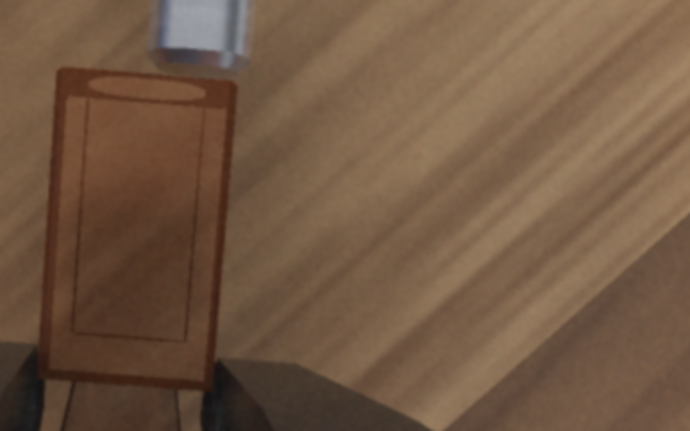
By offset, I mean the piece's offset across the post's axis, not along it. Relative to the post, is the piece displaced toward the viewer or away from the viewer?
Toward the viewer
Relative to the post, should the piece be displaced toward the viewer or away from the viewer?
Away from the viewer
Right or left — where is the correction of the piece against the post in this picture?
Right
